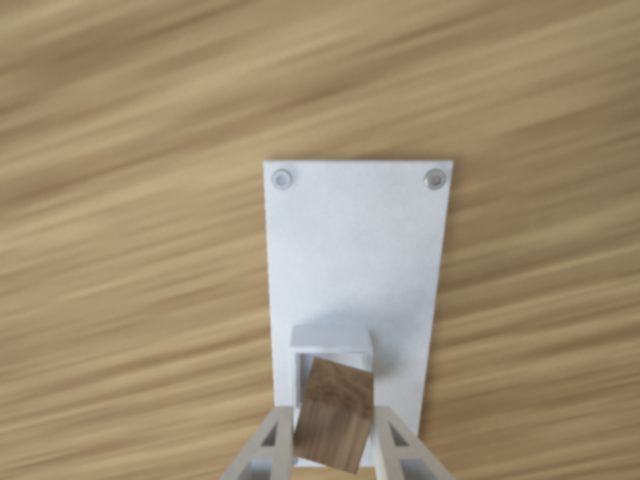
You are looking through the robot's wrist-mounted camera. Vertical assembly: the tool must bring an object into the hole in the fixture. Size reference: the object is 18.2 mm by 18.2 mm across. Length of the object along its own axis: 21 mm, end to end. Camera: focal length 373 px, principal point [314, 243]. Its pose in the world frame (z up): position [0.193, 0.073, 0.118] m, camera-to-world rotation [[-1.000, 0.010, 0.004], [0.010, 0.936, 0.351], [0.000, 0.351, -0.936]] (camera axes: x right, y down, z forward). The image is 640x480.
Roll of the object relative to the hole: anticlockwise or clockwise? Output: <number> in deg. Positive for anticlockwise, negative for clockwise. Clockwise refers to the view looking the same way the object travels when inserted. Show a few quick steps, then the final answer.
Across its leading end, its midline runs from [310, 380] to [364, 396]
Matched to the hole, that would run from [309, 385] to [364, 391]
So it's rolled about 12° clockwise
=> -12
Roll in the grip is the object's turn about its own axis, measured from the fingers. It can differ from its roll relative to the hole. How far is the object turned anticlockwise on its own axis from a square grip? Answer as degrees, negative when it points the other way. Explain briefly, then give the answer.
Across its leading end, its midline runs from [310, 380] to [364, 396]
Square in the fingers, that would run from [309, 385] to [364, 391]
So it's rolled about 13° clockwise
=> -13
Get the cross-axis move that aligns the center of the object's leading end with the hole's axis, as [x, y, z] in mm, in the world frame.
[1.5, 6.6, 0.0]
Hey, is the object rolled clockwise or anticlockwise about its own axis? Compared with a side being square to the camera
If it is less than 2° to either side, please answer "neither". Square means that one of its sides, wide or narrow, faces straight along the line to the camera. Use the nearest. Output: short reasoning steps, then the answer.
Across its leading end, its midline runs from [310, 380] to [364, 396]
Square to the camera, that would run from [309, 383] to [364, 393]
So it's rolled about 6° clockwise
=> clockwise
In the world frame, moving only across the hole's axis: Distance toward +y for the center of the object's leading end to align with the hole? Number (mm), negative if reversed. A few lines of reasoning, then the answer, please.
Move to the right ≈ -1.9 mm, along [-1.00, -0.06, 0.00]
Move further from the camera ≈ 6.5 mm, along [-0.06, 1.00, 0.00]
y: -1.9 × -0.06 + 6.5 × 1.0 = 6.6 mm
=> 6.6
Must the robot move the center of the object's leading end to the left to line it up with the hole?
yes
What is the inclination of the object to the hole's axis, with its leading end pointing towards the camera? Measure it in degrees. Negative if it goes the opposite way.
-7
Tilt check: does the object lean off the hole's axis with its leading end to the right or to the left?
right
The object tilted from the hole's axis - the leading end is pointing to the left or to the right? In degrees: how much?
right, 8°
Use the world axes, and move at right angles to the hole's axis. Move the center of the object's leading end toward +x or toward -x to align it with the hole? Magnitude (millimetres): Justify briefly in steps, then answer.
Move to the right ≈ -1.9 mm, along [-1.00, -0.06, 0.00]
Move further from the camera ≈ 6.5 mm, along [-0.06, 1.00, 0.00]
x: -1.9 × -1.0 + 6.5 × -0.06 = 1.5 mm
=> +x, 1.5 mm
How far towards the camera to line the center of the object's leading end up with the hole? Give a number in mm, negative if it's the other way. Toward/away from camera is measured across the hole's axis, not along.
-6.5
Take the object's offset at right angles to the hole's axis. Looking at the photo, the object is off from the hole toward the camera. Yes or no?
Yes
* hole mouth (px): [330, 381]
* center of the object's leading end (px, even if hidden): [337, 388]
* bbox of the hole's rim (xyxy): [299, 355, 363, 405]
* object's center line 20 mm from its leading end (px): [330, 437]
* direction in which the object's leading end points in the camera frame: [0.15, -0.25, 0.96]
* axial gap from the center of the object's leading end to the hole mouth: 10.8 mm
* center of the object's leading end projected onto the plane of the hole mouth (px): [335, 365]
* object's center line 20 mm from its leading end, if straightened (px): [341, 444]
